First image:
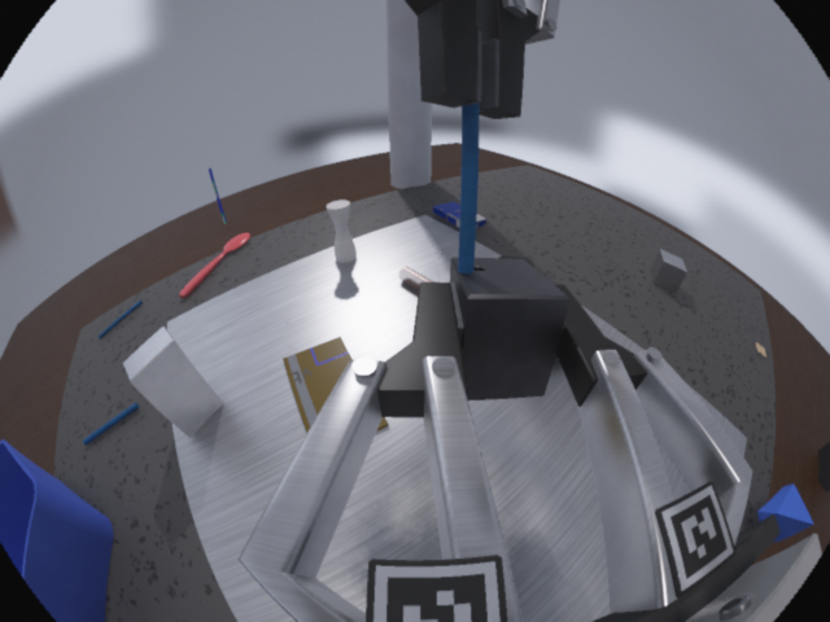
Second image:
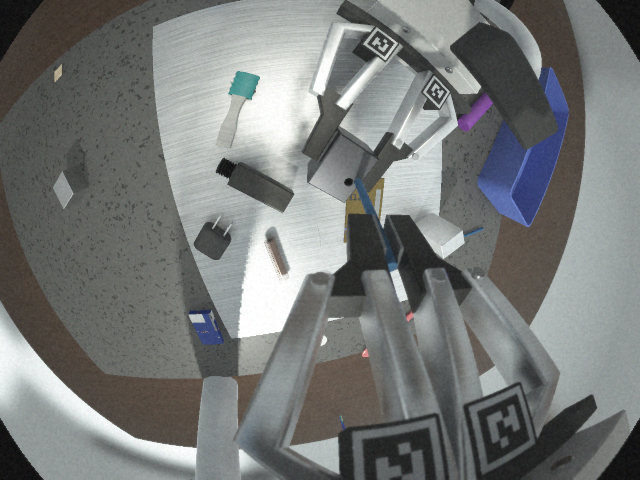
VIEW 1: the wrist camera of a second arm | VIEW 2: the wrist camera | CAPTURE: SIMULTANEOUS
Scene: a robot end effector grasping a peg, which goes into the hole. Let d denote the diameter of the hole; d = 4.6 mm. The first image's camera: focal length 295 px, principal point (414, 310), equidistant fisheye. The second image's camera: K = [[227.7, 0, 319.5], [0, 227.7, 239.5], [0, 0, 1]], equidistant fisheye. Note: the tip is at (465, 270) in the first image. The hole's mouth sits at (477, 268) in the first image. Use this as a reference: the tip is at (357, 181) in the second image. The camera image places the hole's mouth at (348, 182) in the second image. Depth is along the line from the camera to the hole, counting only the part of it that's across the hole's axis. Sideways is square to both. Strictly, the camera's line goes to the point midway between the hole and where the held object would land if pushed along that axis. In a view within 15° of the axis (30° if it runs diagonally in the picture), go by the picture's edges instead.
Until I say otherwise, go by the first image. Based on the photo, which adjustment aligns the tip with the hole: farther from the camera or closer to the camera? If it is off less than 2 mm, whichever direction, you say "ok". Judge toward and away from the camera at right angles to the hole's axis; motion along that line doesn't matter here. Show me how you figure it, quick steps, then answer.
The first image: tip at (465, 270), hole at (477, 268)
The second image: tip at (357, 181), hole at (348, 182)
Let g be the gap along the axis, d the offset away from the first image's camera, and s the offset to the right in the first image
s ≈ -3.3 mm
In the first image it looks -1.0 mm out along the axis: 0.96 g + 0.28 d + 0.01 s = -1.0
In the second image it looks 4.9 mm across the axis (right is positive): -0.91 d - 0.42 s = 4.9
Solving: g = 0.1 mm, d = -3.9 mm
=> Farther
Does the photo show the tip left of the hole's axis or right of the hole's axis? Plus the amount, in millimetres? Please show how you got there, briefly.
Tip at (465, 270), hole at (477, 268)
Gap along the axis ≈ 0.2 mm
Pushed straight in, it lands at (465, 271)
Its miss has a component of 11.6 px left
Scale that way ≈ 3.53 px/mm
Offset = 11.6 / 3.53 = 3.3 mm
=> Left, 3.3 mm
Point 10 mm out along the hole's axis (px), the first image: (479, 234)
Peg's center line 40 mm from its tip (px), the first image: (470, 123)
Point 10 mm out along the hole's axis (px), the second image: (351, 190)
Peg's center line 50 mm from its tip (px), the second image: (380, 237)
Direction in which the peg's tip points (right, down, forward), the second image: [-0.04, -0.63, 0.77]
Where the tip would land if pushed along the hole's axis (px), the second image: (357, 181)
